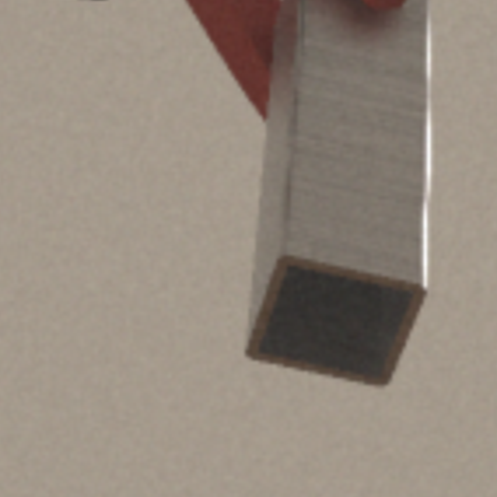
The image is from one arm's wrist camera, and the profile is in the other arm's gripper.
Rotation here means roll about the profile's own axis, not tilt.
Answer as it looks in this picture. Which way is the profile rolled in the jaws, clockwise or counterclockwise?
counterclockwise
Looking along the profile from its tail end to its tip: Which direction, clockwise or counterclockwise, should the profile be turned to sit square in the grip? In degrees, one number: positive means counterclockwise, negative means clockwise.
16
